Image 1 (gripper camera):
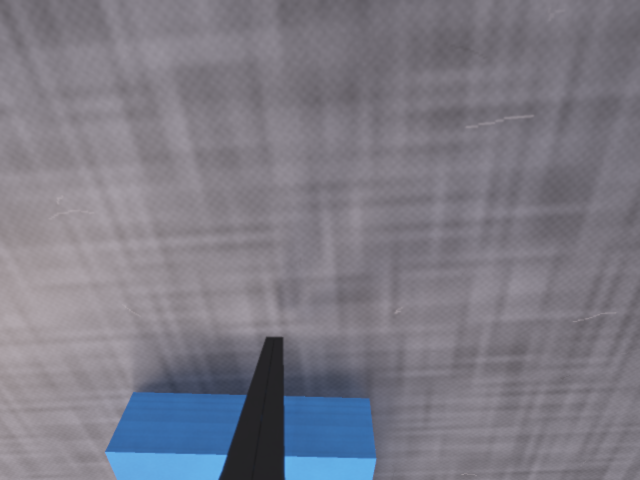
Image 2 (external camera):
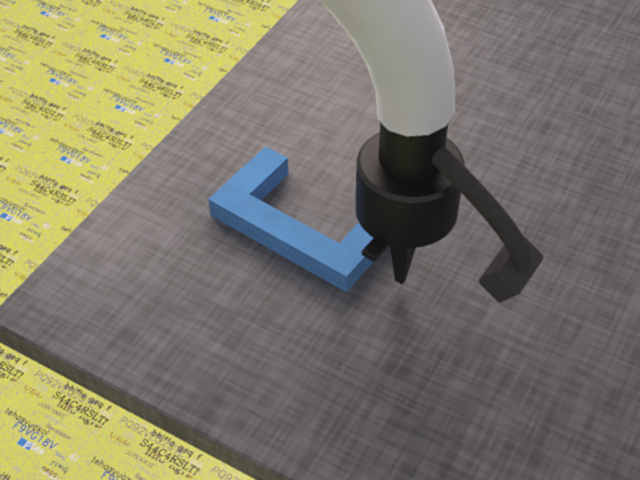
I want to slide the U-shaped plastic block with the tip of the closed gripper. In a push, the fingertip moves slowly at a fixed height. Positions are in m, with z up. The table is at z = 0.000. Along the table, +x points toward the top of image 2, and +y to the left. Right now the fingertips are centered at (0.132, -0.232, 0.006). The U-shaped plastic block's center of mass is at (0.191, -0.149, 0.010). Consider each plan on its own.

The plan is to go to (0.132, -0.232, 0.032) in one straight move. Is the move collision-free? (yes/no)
yes

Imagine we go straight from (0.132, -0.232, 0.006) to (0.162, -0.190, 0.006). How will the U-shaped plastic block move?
It slides along with almost no turn.

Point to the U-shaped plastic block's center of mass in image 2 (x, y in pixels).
(296, 222)

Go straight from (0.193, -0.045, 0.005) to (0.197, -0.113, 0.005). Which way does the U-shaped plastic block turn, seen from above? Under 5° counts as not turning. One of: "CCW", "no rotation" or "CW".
CW

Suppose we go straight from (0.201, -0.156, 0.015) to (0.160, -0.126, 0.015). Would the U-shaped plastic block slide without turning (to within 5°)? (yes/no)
yes

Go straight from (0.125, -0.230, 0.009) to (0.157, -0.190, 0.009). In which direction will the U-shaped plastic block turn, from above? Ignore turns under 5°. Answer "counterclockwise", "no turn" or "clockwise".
no turn
